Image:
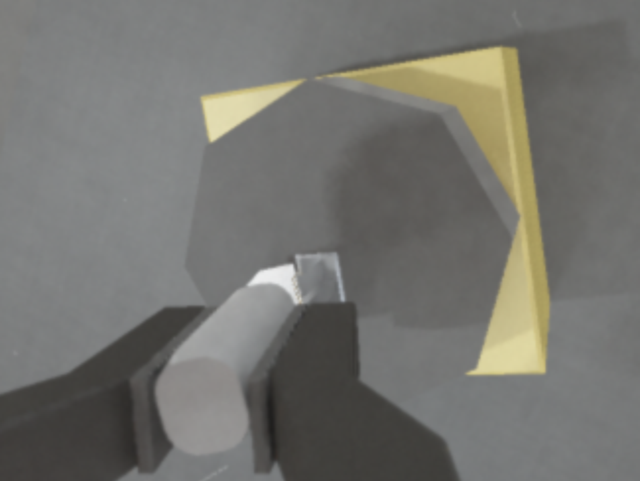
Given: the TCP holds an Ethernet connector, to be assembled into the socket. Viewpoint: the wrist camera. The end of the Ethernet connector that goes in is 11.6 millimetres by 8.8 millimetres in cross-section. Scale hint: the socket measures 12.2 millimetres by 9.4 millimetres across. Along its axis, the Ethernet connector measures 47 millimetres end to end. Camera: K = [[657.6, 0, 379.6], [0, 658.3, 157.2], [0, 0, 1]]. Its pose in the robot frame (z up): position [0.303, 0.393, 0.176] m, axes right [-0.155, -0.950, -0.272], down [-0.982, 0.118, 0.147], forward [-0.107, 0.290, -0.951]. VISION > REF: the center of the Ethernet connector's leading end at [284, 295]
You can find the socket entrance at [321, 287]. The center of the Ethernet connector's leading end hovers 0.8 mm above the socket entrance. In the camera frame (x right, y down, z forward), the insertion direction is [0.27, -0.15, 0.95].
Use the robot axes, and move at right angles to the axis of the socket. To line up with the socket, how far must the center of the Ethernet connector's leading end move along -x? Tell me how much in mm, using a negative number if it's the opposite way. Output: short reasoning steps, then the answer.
Move right ≈ 7.6 mm, along [-0.16, -0.99, 0.00]
Move down in the image ≈ -2.0 mm, along [-0.99, 0.16, 0.00]
x: 7.6 × -0.16 + -2.0 × -0.99 = 0.8 mm
Answer: -0.8

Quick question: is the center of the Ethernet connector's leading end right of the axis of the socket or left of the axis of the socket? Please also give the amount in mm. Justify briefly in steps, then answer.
Tip at [284, 295], socket at [321, 287]
Gap along the axis ≈ 0.8 mm
Pushed straight in, it lands at [285, 294]
Its miss has a component of 36.2 px left
Scale that way ≈ 4.77 px/mm
Offset = 36.2 / 4.77 = 7.6 mm
Answer: 7.6 mm left

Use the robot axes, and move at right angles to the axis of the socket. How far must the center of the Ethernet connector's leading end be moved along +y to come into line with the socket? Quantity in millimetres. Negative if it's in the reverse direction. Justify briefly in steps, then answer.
Move right ≈ 7.6 mm, along [-0.16, -0.99, 0.00]
Move down in the image ≈ -2.0 mm, along [-0.99, 0.16, 0.00]
y: 7.6 × -0.99 + -2.0 × 0.16 = -7.8 mm
Answer: -7.8

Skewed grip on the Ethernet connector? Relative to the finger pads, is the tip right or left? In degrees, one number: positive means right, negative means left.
0

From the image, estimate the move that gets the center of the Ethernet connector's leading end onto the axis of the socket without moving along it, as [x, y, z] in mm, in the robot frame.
[0.8, -7.8, 0.0]

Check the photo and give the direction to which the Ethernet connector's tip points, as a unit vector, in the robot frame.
[-0.03, 0.20, -0.98]

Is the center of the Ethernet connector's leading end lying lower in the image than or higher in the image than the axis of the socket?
lower

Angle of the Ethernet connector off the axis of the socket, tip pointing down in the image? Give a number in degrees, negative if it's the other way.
+3

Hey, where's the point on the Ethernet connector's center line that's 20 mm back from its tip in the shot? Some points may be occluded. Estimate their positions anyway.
[257, 331]

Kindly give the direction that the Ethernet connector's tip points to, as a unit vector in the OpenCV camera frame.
[0.08, -0.09, 0.99]

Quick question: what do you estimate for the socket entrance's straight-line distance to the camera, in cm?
13.1 cm

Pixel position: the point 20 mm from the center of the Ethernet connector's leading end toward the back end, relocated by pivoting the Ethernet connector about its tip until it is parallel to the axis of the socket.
[235, 336]
